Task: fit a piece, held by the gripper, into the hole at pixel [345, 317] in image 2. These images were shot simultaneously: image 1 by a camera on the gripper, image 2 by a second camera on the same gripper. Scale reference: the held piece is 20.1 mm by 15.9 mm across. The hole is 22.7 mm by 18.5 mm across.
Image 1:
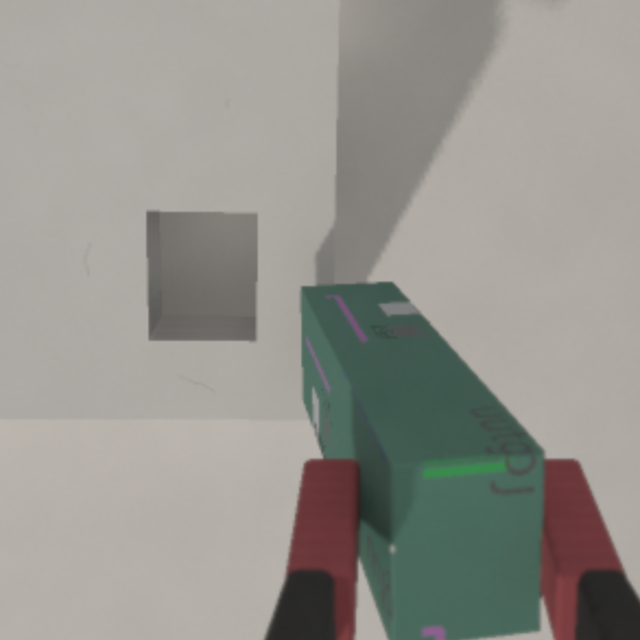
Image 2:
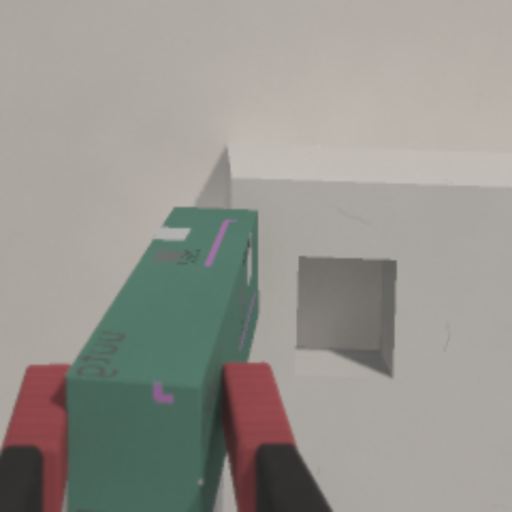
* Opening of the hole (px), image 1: (202, 277)
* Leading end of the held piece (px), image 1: (347, 340)
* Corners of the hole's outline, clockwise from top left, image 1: (145, 211), (257, 212), (257, 341), (148, 340)
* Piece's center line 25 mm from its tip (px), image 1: (375, 389)
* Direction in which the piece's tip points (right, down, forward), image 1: [-0.20, -0.18, 0.96]
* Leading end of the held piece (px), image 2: (216, 260)
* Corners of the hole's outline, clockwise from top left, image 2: (298, 256), (396, 259), (393, 378), (295, 374)
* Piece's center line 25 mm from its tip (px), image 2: (196, 309)
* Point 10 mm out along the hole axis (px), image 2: (353, 336)
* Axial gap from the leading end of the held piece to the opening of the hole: 1.6 mm
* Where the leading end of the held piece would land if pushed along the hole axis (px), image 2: (216, 257)
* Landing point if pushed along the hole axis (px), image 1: (347, 337)
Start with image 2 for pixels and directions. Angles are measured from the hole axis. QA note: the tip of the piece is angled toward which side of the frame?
Right
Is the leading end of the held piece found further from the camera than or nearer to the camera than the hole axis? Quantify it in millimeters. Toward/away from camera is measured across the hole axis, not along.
16.6 mm nearer
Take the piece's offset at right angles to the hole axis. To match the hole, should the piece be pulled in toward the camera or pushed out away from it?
Pushed out
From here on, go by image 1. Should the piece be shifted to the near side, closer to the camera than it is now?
Yes
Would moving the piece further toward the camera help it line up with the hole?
Yes
